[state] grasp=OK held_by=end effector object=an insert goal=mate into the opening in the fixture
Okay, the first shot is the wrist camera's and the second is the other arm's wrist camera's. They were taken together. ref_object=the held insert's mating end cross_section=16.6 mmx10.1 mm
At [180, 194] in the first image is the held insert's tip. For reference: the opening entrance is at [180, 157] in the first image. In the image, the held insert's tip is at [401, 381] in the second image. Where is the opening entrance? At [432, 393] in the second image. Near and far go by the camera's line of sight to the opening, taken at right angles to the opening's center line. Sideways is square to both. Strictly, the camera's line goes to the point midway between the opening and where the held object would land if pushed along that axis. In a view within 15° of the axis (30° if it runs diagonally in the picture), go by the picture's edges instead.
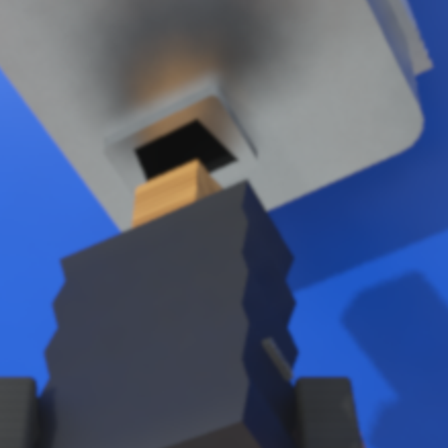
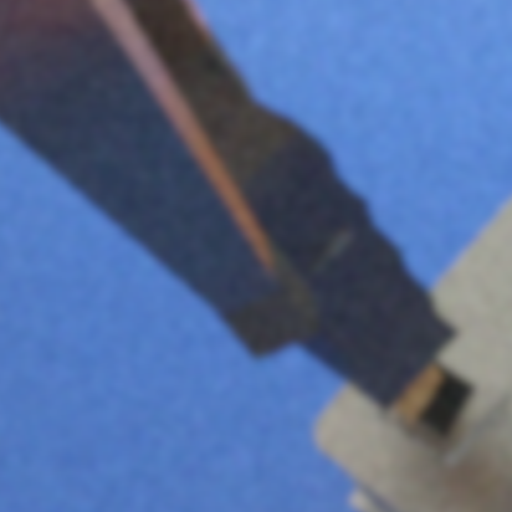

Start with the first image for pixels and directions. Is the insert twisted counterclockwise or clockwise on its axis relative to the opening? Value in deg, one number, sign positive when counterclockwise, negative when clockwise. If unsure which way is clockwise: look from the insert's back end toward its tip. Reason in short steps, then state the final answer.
Across its tip, its midline runs from [142, 210] to [218, 177]
Matched to the opening, that would run from [143, 211] to [218, 176]
So it's rolled about 1° clockwise
Answer: -1

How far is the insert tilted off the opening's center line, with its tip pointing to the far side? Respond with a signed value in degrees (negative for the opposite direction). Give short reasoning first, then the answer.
If it were straight, the insert would be seen about 35° from end-on
It's seen about 35° from end-on
Its back end leans 35 - 35 = 0°
Answer: 0

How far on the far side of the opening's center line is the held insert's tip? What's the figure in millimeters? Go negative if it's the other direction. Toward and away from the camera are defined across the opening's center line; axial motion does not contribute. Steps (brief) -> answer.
The first image: tip at [180, 194], opening at [180, 157]
The second image: tip at [401, 381], opening at [432, 393]
Let g be the gap along the axis, d the offset away from the first image's camera, and s the offset to the right in the first image
s ≈ 0.3 mm
In the first image it looks 6.3 mm out along the axis: 0.55 g + 0.84 d = 6.3
In the second image it looks -3.0 mm across the axis (right is positive): -0.95 d - 0.32 s = -3.0
Solving: g = 6.8 mm, d = 3.1 mm
Answer: 3.1
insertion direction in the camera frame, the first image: [0.04, -0.71, 0.71]
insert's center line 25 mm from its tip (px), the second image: [338, 303]
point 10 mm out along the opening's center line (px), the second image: [410, 364]
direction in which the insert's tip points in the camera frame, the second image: [0.48, 0.41, 0.77]
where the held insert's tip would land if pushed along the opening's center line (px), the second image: [417, 401]
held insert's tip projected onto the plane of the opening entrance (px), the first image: [181, 172]
